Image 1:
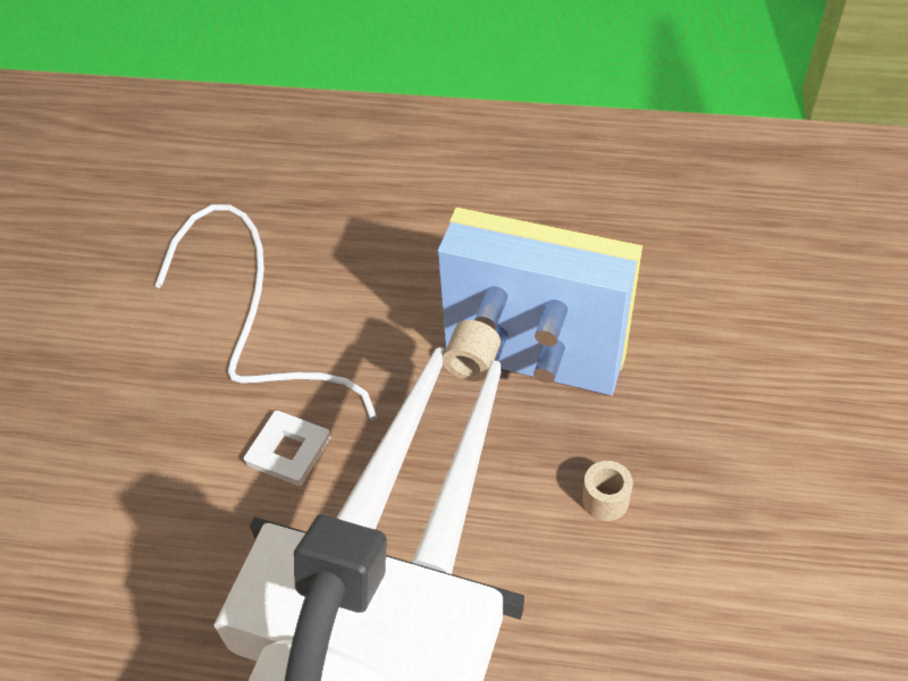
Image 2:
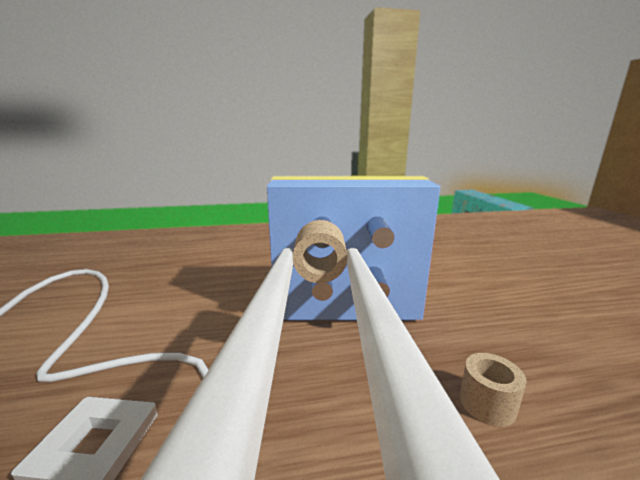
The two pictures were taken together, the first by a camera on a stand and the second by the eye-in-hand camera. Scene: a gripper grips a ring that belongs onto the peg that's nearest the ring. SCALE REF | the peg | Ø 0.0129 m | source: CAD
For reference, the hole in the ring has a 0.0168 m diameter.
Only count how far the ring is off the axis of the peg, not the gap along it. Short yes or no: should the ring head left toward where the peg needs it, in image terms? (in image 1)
No

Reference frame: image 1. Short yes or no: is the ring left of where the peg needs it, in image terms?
Yes
